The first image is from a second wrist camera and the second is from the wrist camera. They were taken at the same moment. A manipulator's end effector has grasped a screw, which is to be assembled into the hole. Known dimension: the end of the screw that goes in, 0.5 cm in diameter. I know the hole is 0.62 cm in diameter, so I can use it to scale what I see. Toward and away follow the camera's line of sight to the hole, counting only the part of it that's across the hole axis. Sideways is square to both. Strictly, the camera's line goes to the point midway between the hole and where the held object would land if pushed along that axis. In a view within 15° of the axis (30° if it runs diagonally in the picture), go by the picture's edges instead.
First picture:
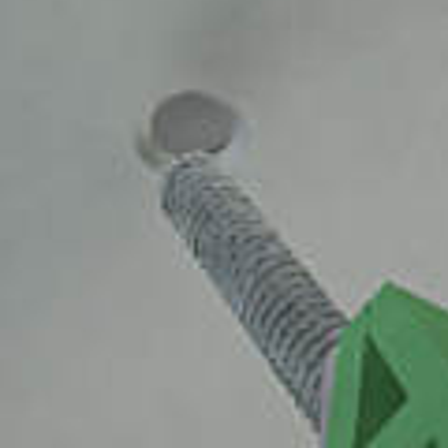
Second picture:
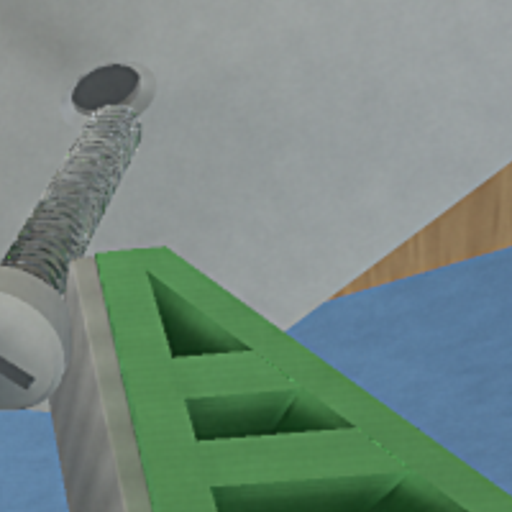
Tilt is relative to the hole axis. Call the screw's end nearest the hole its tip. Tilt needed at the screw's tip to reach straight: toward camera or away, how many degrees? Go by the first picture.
Toward, 18°
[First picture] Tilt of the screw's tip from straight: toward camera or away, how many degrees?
Away, 18°
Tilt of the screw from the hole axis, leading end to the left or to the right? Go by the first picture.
left
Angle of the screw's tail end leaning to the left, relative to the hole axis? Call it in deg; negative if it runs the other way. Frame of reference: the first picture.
-28
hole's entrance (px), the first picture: x=190, y=136
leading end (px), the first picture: x=189, y=183
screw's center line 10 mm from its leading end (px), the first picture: x=249, y=263
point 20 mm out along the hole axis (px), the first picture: x=138, y=384
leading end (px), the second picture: x=114, y=129
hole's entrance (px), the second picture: x=107, y=98
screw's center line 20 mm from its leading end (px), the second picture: x=54, y=237
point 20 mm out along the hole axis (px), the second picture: x=154, y=272
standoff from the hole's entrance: 4.5 mm
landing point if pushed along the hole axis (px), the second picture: x=105, y=94
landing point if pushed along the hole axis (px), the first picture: x=198, y=136
